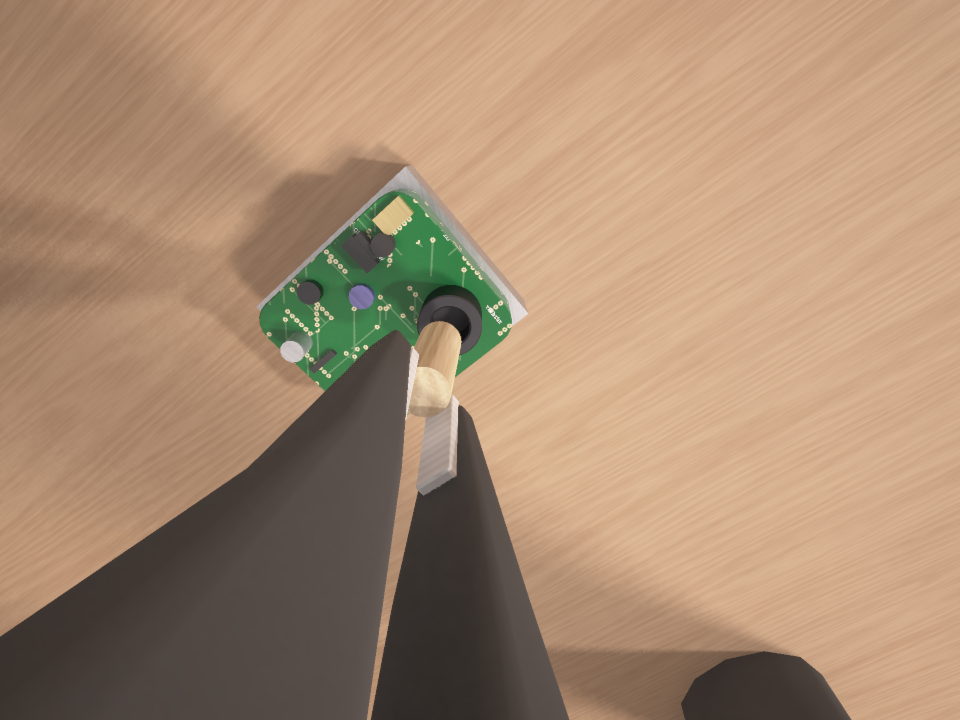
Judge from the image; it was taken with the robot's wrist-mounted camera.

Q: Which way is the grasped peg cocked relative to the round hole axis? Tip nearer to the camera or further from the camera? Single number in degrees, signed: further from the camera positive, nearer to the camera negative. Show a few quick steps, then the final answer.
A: Tip at (440, 341)
30 mm back along its center line: (425, 385)
If it were straight, that would be at (430, 390)
The difference has a component of 4.3 px nearer to the camera
At about 4.18 px/mm, that's 4.3 / 4.18 = 1.0 mm
Its tail end leans asin(1.0 / 30) = 2° that way, so its tip points further from the camera
So: +2
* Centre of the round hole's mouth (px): (449, 327)
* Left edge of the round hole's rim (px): (429, 323)
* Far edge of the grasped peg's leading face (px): (436, 360)
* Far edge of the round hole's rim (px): (445, 345)
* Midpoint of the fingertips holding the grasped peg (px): (423, 383)
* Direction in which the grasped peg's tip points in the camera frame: [0.02, -0.34, 0.94]
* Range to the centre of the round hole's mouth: 14.8 cm
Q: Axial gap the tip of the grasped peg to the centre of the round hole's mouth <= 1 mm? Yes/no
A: No
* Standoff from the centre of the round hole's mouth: 12.3 mm
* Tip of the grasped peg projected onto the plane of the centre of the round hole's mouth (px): (443, 326)
